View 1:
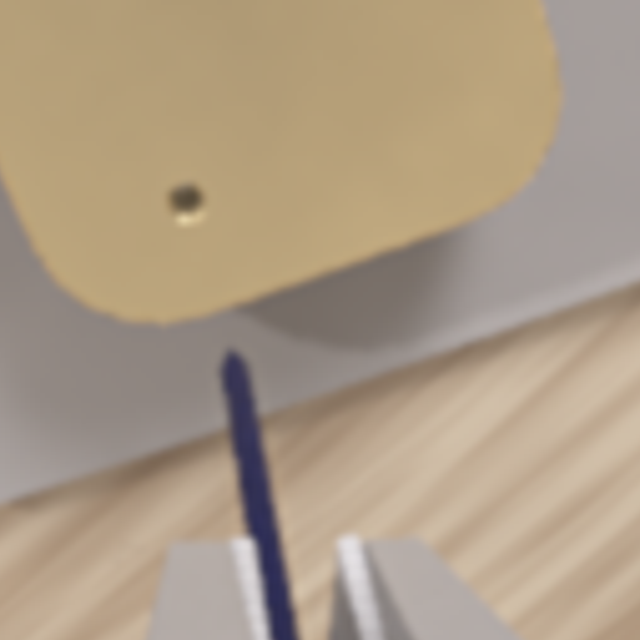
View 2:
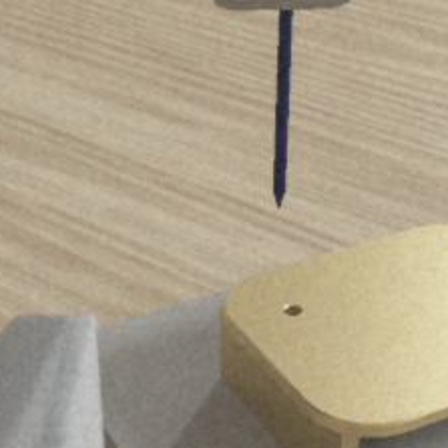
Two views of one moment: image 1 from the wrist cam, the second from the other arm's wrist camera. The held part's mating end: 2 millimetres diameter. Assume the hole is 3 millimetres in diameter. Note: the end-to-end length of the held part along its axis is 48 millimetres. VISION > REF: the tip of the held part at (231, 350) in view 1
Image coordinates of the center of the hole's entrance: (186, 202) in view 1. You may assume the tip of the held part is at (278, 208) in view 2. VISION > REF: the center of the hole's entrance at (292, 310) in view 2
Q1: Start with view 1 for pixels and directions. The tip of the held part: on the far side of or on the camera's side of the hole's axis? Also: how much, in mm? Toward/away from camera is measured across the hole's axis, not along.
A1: Far side, 3 mm
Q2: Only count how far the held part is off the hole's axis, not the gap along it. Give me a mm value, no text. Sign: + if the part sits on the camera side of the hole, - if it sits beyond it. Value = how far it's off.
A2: -3
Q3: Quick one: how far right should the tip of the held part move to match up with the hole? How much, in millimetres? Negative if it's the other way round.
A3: -1
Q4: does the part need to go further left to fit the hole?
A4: yes
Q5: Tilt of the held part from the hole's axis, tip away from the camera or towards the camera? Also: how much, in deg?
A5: Away, 1.3 degrees
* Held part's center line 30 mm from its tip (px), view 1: (275, 605)
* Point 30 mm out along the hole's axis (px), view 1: (217, 383)
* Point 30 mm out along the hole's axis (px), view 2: (296, 144)
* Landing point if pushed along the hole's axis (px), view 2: (276, 317)
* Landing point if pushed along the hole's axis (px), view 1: (208, 235)
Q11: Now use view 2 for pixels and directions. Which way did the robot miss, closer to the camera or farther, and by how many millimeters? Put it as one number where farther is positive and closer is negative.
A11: -2 mm
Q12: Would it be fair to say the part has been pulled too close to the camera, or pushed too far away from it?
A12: pulled
